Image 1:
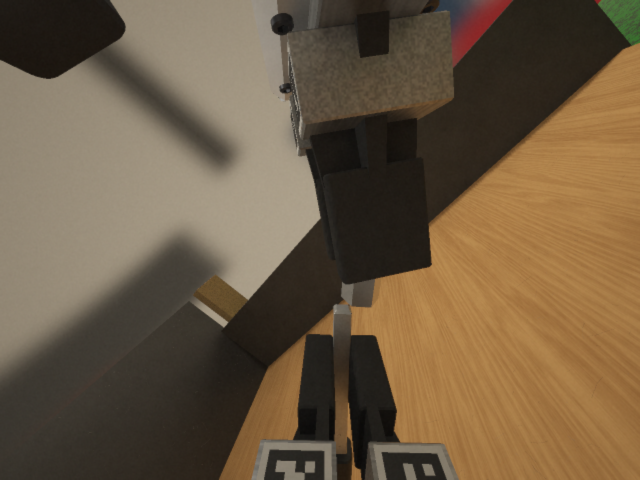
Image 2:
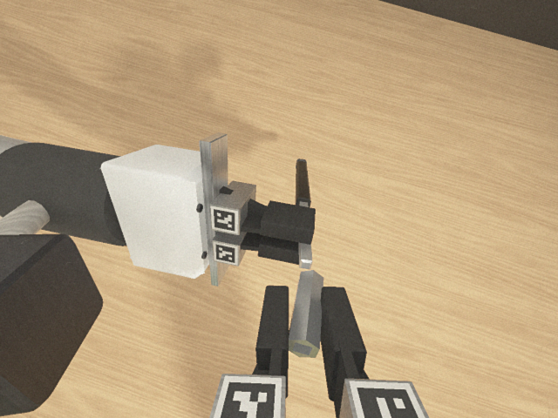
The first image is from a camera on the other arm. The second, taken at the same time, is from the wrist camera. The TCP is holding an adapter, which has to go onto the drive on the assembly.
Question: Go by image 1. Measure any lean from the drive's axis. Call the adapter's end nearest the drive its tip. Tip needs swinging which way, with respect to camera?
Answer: Toward the camera.
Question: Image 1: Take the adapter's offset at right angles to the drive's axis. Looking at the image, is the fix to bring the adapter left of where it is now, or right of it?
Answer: The fix is to bring it left.
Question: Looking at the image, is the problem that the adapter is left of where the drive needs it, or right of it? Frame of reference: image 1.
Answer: It's right of it.
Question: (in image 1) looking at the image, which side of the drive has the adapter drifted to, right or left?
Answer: right
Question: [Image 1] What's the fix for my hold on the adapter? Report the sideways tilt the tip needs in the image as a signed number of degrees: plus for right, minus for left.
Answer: 3°
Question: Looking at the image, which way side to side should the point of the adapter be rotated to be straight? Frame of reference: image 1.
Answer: Right
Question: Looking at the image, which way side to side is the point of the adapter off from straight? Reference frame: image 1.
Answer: Left
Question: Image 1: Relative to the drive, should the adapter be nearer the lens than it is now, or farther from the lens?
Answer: Nearer
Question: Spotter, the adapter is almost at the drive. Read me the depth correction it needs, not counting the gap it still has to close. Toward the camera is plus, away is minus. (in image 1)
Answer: +5 mm
